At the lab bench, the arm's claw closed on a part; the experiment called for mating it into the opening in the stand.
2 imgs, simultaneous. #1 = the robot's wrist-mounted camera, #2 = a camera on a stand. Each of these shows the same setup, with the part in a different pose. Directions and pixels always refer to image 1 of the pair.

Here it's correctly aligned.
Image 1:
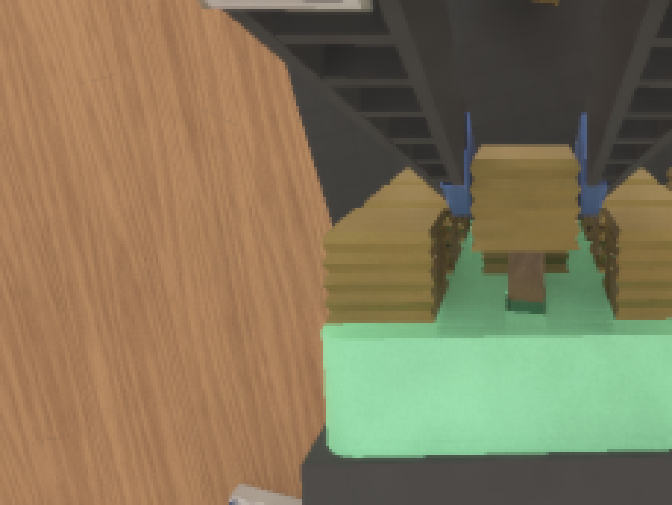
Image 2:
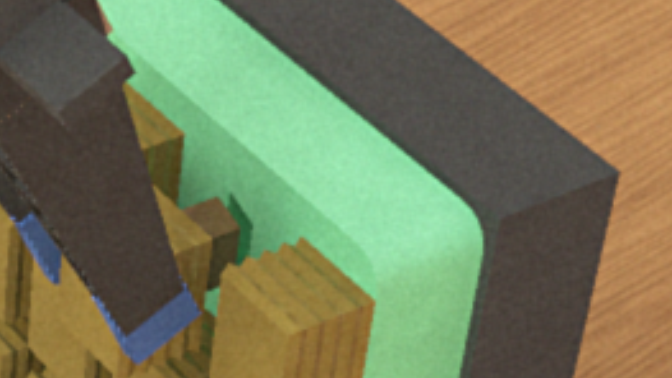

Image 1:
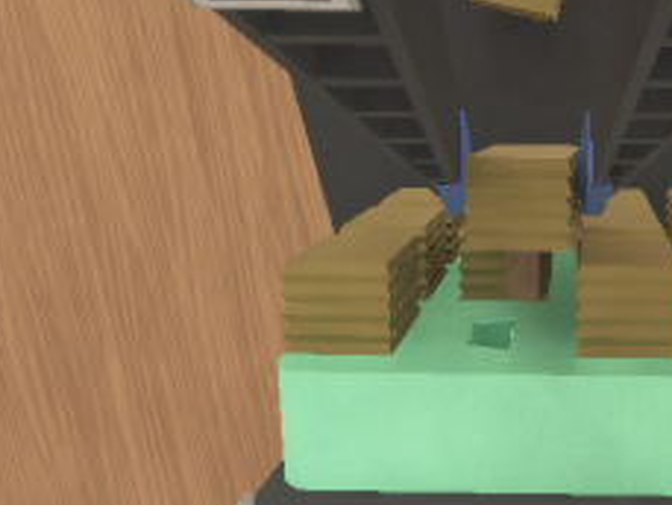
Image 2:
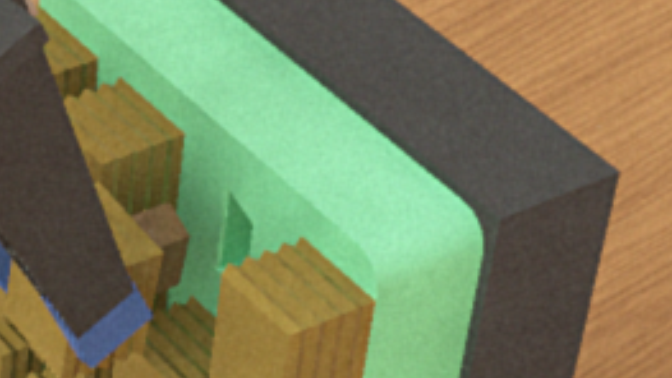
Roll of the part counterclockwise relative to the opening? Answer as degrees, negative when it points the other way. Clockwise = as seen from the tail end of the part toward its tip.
-6

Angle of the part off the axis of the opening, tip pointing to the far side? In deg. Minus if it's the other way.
0

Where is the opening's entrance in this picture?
[492, 332]

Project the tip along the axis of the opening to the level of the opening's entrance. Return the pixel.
[528, 326]

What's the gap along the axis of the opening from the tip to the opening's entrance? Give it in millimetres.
9.2 mm

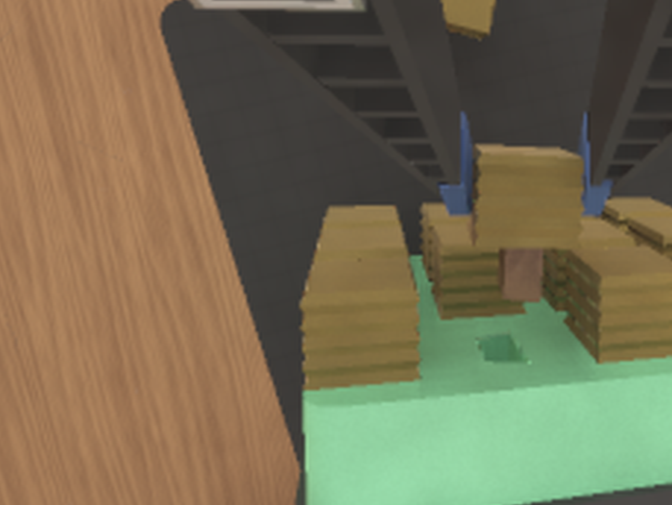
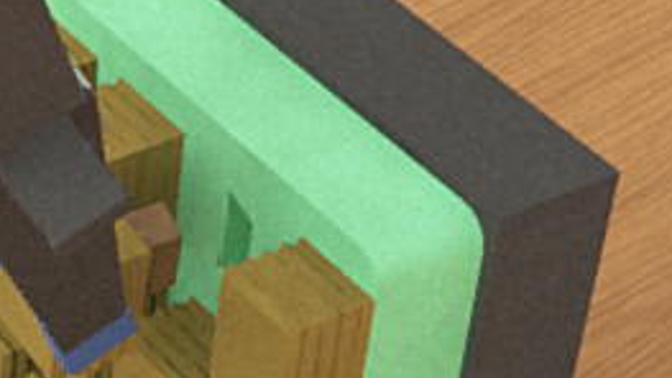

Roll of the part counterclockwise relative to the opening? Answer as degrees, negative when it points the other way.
-5

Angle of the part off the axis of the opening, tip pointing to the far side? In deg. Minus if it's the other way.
-2

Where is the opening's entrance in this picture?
[500, 347]

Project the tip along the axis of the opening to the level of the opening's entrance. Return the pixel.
[516, 347]

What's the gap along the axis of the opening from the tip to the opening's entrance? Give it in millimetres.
14.5 mm

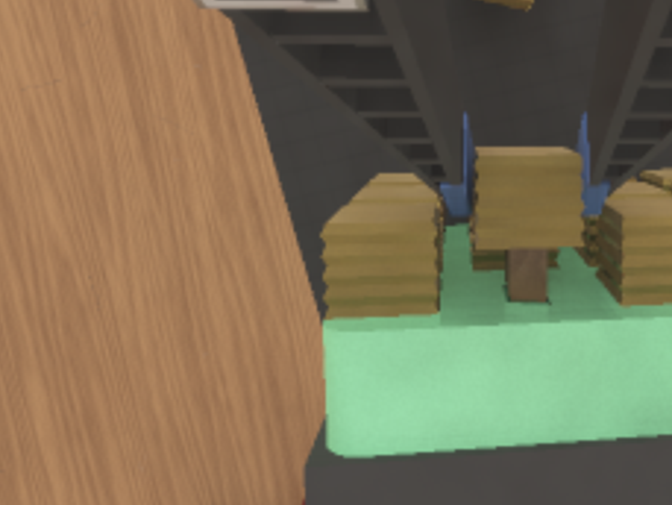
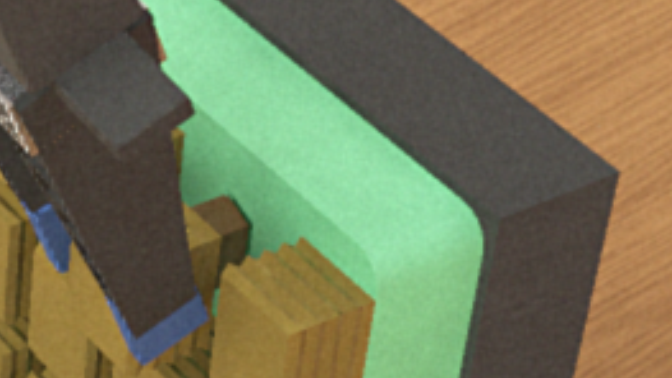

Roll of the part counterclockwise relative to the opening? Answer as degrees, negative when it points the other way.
0

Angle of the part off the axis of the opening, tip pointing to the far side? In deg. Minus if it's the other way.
0

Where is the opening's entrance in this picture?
[524, 292]

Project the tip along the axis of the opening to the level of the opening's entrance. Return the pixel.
[524, 292]

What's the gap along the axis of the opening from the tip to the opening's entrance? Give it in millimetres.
0.2 mm

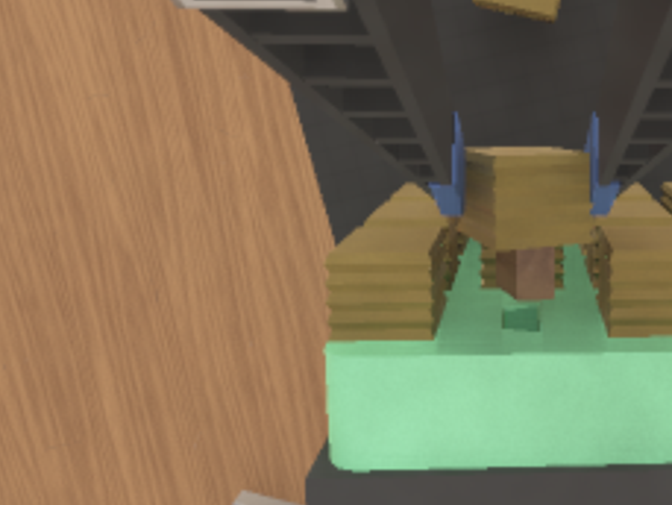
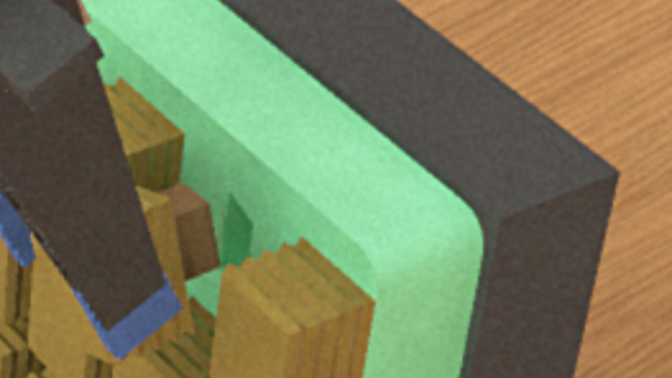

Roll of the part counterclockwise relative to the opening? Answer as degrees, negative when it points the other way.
21

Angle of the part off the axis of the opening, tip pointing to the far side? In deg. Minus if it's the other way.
-2

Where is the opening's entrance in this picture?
[521, 316]

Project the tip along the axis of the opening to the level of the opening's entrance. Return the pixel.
[522, 325]

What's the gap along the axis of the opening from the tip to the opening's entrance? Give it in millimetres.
8.7 mm
